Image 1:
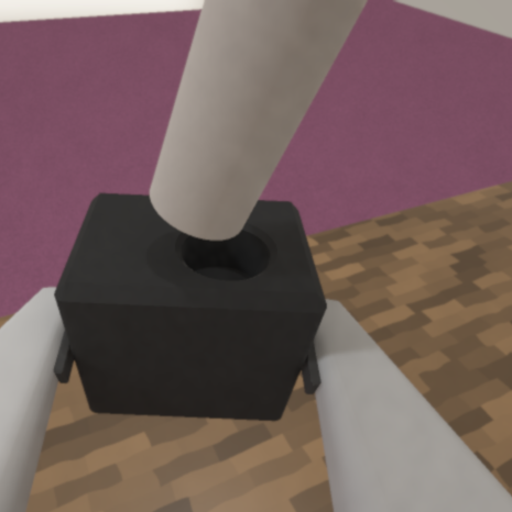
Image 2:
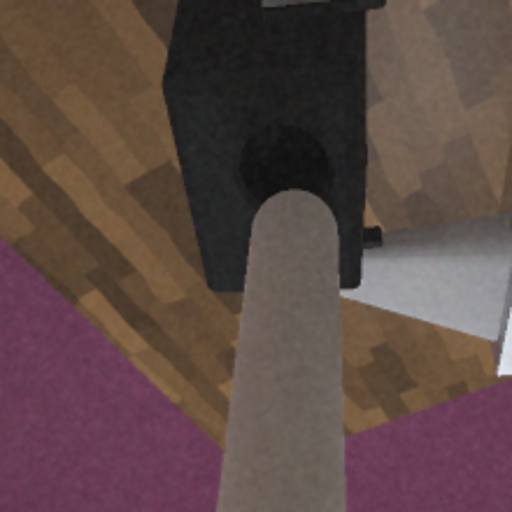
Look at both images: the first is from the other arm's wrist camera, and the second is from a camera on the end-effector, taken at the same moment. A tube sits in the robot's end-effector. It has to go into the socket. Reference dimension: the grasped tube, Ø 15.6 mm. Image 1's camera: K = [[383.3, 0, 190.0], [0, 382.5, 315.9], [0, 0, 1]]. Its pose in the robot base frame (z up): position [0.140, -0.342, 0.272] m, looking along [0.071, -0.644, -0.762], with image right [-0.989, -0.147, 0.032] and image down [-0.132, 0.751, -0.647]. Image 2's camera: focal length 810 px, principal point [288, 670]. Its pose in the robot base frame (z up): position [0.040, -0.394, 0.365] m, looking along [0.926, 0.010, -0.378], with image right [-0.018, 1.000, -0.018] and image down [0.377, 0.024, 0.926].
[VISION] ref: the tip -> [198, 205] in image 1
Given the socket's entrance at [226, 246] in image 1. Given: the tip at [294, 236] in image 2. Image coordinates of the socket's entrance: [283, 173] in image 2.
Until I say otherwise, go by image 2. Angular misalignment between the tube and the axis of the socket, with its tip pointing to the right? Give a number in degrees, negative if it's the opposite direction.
-1
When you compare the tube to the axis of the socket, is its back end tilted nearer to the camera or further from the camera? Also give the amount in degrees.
Nearer, 17°
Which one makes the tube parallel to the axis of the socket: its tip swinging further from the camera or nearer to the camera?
Nearer
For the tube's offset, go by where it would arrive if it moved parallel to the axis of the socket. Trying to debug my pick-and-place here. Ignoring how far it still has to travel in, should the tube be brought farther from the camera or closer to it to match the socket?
Closer
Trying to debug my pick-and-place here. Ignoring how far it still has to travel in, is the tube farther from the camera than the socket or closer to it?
Farther
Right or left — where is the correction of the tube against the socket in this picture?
Left
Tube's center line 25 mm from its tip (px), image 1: [274, 20]
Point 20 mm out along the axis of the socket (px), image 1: [240, 130]
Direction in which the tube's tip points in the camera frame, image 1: [-0.32, 0.59, 0.74]
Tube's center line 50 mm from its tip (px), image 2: [287, 392]
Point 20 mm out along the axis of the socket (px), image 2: [275, 255]
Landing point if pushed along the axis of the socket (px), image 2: [298, 200]
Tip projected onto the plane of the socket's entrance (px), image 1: [195, 252]
